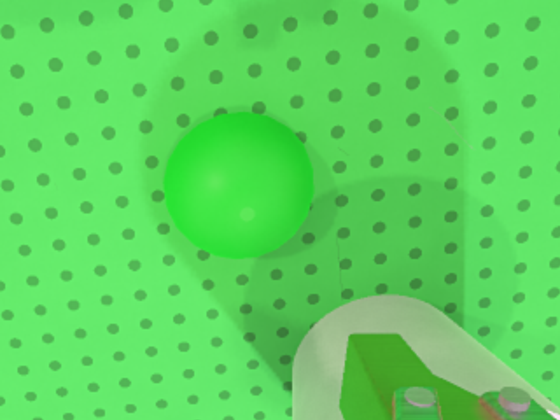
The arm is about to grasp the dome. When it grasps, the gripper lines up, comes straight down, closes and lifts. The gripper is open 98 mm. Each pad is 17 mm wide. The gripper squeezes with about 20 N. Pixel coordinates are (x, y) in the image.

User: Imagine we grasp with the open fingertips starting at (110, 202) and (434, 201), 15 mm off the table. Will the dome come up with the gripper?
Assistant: No
